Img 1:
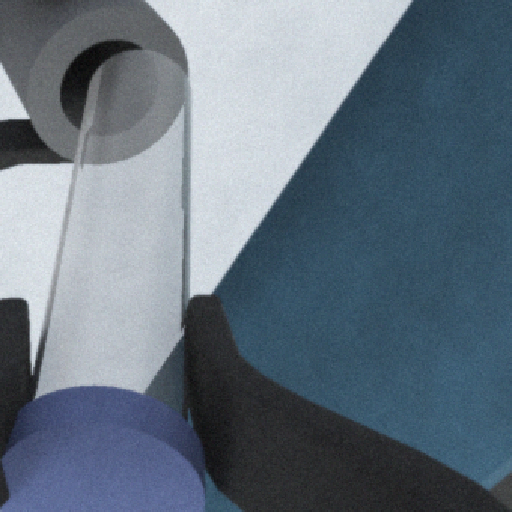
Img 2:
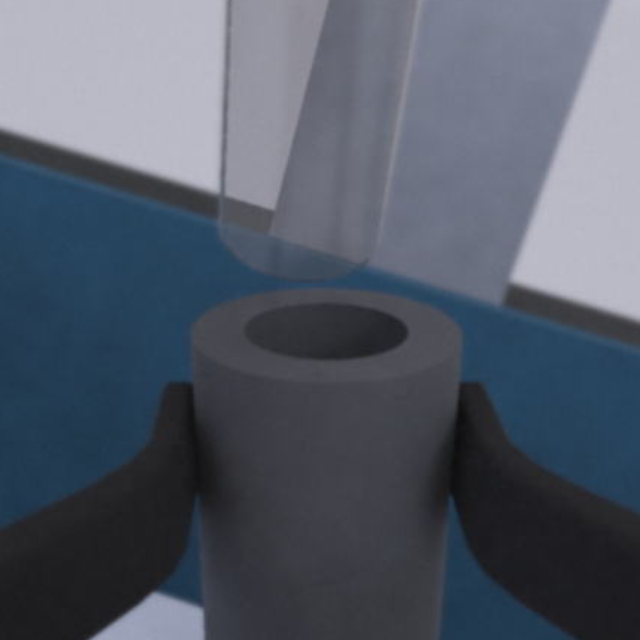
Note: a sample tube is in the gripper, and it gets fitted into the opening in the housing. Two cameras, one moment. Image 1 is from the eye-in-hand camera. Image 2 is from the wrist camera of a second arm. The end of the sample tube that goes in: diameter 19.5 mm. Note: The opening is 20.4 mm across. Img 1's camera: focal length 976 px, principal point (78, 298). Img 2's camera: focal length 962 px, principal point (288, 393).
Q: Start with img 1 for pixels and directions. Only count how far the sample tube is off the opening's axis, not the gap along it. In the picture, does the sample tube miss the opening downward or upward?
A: It misses upward in the picture.

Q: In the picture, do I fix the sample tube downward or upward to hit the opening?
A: Fix it downward in the picture.

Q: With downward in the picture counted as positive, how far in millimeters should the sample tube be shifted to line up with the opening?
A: +3.1 mm

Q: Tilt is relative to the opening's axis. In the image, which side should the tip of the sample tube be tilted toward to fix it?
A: Left

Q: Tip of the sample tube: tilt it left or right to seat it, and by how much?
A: Left by 21°

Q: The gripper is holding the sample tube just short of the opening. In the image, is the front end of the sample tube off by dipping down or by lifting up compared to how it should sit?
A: up

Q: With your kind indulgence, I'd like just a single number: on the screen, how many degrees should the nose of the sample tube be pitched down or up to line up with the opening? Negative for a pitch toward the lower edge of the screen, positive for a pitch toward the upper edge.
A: -2°

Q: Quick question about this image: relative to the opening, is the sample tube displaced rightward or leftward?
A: It's displaced rightward.

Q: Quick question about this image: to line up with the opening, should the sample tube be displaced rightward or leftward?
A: It should be displaced leftward.

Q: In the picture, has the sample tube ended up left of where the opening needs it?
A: No
